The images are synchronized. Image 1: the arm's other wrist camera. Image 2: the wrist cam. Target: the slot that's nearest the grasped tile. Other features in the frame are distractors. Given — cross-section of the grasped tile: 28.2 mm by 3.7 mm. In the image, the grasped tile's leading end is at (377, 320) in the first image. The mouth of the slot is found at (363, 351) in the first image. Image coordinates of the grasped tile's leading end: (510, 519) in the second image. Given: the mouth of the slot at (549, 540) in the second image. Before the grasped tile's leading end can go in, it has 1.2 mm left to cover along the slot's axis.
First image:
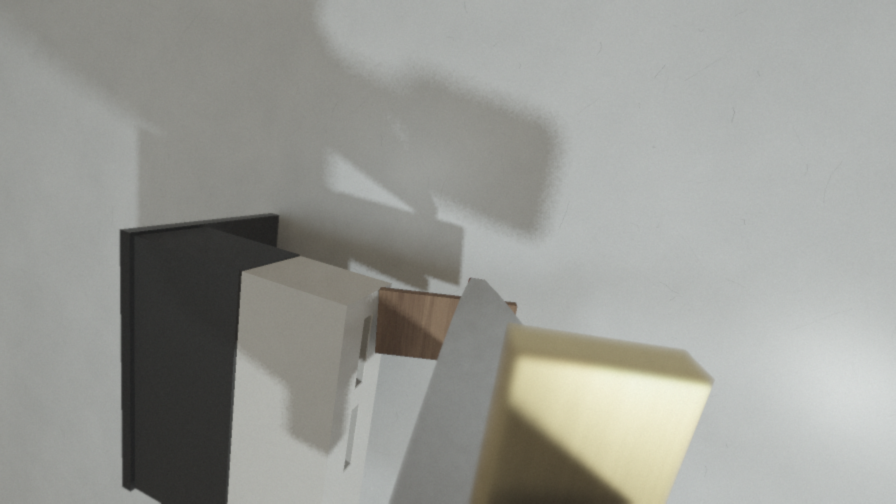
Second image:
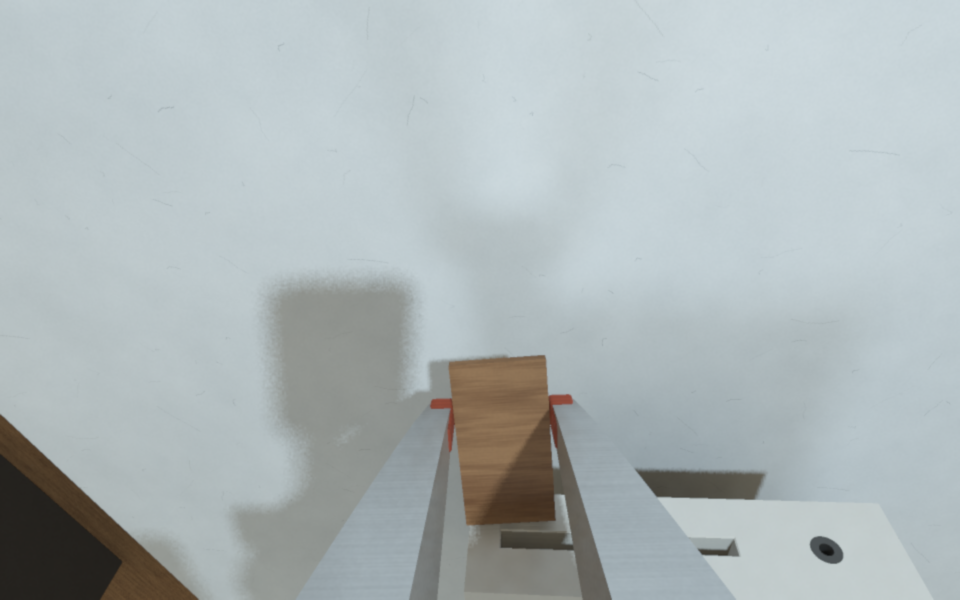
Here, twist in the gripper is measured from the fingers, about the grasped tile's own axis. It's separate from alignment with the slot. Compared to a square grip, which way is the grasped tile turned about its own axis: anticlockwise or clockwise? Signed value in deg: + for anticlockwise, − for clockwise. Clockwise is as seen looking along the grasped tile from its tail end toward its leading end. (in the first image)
-0.4
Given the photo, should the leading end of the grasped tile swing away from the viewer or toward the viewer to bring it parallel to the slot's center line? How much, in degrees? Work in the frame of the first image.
15.0 degrees away
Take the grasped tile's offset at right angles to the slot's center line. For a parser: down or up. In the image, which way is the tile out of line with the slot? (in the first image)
up
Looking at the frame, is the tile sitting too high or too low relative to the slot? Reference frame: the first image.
Too high
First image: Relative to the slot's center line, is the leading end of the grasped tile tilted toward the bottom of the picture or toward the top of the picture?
Down
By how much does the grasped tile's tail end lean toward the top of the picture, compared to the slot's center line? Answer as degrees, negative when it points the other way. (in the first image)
12.1
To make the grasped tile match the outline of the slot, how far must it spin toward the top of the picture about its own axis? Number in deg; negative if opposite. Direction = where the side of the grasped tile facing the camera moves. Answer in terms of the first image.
3.7
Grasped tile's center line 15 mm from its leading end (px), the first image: (414, 324)
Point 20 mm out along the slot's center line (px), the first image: (408, 367)
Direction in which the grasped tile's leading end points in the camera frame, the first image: [-0.99, -0.12, 0.00]
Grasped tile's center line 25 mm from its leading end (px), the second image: (504, 450)
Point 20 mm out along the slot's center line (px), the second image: (551, 500)
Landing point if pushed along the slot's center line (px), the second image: (510, 522)
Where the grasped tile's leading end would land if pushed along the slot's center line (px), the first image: (375, 319)
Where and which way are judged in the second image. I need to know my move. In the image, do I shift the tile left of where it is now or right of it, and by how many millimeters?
Right of it, 12.1 mm
